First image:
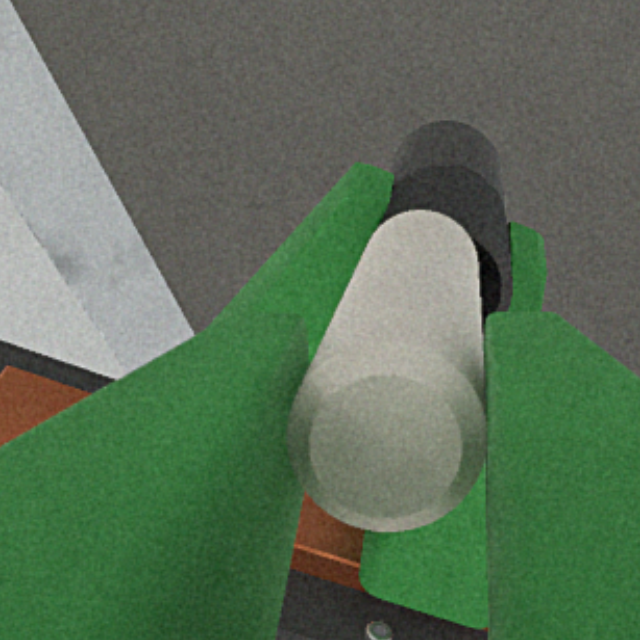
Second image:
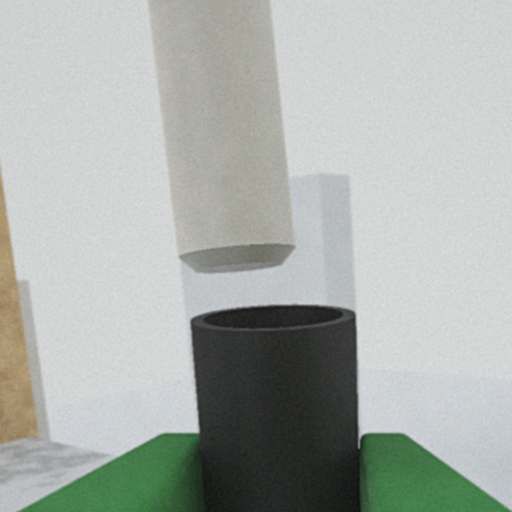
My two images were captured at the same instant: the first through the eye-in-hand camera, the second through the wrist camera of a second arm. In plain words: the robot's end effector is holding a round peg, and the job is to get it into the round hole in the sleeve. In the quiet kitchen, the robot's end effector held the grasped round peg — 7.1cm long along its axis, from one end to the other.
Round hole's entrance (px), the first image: (440, 287)
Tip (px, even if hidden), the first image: (421, 263)
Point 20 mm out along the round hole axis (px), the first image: (436, 349)
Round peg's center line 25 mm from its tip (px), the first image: (413, 306)
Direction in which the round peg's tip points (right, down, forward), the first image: [-0.03, -0.19, 0.98]
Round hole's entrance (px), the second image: (273, 316)
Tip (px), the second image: (239, 268)
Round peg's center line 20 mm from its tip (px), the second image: (221, 111)
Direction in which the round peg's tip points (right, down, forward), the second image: [0.10, 0.99, 0.10]
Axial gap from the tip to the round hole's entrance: 5.8 mm
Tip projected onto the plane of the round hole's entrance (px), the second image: (242, 311)
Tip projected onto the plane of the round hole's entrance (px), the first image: (423, 248)
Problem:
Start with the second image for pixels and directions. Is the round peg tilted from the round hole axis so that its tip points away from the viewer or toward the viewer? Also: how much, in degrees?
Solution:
10 degrees toward
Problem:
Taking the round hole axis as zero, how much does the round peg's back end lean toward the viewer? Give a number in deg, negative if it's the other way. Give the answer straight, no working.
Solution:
-10
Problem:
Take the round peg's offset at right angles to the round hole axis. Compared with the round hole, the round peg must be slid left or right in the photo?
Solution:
Right
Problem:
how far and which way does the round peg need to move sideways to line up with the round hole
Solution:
4.1 mm right
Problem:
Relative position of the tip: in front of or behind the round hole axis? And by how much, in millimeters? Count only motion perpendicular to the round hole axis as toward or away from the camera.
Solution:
5.1 mm behind
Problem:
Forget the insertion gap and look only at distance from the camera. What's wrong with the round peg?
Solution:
Too far from the camera.
